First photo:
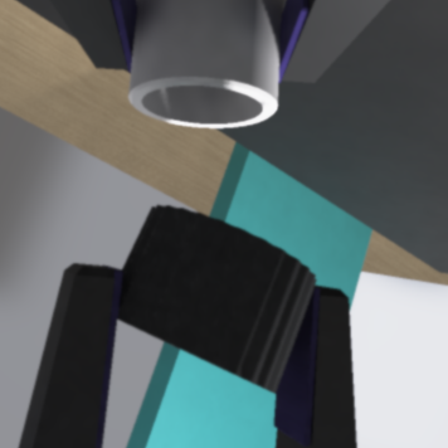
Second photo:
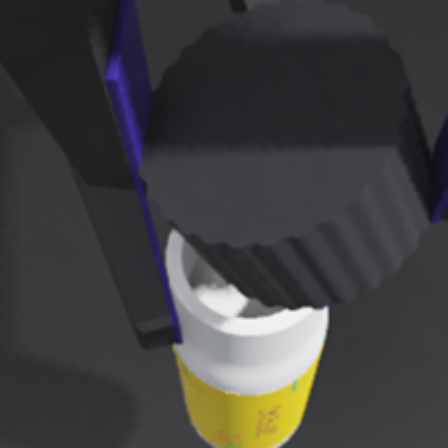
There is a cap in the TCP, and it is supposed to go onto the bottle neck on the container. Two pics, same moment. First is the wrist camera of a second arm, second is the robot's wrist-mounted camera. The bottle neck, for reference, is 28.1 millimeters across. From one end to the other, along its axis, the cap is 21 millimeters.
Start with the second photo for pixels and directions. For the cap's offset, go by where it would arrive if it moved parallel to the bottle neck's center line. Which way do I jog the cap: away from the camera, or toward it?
away
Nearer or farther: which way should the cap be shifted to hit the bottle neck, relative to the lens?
Farther
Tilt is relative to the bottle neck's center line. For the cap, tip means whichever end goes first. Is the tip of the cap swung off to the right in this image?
Yes.
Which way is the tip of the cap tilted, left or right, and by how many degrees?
Right, 21 degrees
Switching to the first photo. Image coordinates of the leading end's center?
(230, 246)
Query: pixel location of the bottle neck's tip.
(202, 107)
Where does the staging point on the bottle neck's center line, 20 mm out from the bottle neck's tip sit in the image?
(194, 211)
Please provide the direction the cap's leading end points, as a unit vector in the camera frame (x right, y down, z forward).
[0.41, -0.87, 0.29]
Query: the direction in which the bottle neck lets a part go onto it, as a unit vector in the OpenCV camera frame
[0.08, -0.97, 0.21]
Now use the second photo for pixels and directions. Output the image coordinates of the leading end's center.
(313, 198)
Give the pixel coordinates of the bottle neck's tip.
(249, 254)
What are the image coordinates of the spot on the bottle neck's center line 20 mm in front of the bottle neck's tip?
(251, 197)
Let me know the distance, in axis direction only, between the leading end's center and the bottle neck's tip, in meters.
0.0253
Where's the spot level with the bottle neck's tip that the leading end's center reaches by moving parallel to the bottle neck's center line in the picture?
(300, 271)
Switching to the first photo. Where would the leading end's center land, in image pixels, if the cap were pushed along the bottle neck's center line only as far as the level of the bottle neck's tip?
(238, 117)
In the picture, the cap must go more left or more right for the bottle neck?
More left
